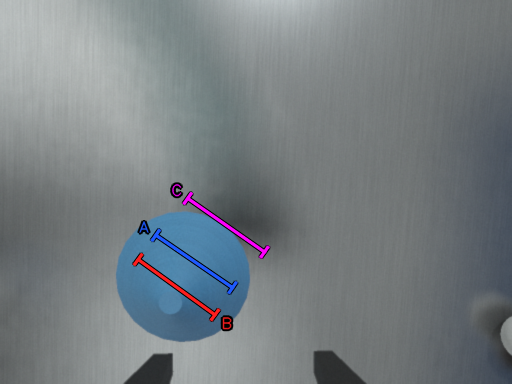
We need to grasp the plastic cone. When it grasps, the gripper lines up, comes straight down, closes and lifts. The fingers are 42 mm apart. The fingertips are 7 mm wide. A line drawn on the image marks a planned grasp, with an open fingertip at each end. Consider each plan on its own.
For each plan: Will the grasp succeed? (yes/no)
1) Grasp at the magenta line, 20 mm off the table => no
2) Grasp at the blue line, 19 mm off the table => no
